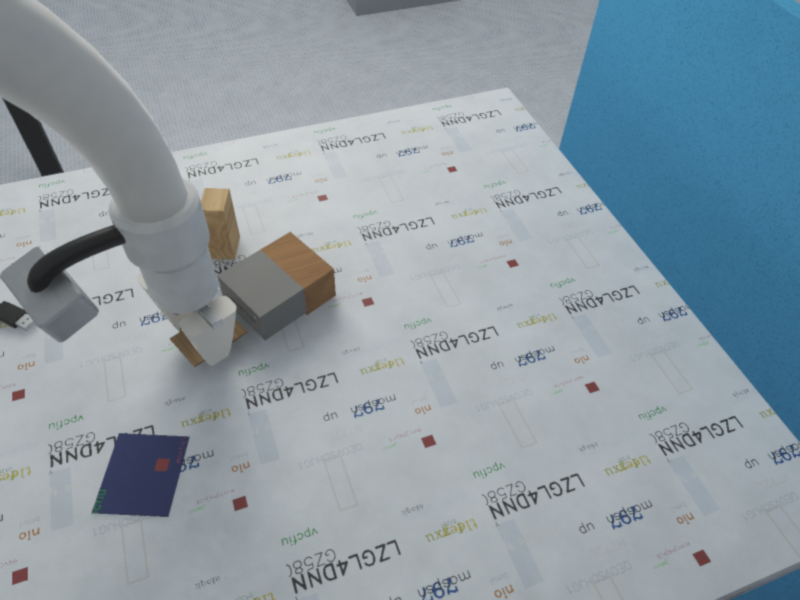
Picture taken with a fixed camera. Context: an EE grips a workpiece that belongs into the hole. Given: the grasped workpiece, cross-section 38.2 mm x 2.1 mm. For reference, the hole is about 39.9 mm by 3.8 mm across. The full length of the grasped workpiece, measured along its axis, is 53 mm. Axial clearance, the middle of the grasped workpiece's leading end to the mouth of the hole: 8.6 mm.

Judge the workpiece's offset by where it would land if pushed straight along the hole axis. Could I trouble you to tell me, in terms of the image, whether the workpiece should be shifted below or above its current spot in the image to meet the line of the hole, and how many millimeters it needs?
Above, 4 mm
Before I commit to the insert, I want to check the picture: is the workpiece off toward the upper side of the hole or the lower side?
It's off toward the lower side in the picture.
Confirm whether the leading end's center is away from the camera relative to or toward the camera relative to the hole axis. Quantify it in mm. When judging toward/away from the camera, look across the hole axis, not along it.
Can't tell exactly from this view: somewhere between 3 mm toward and 11 mm away. I'd look again from closer, or from another side.
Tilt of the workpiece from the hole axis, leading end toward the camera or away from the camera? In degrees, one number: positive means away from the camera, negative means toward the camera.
0.0
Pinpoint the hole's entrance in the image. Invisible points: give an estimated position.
(241, 308)
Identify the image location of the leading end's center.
(234, 318)
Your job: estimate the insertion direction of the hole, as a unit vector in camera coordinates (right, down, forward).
[0.72, -0.52, 0.46]
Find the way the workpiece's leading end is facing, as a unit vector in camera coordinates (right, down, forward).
[0.72, -0.52, 0.46]
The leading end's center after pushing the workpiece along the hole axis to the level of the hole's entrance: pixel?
(242, 313)
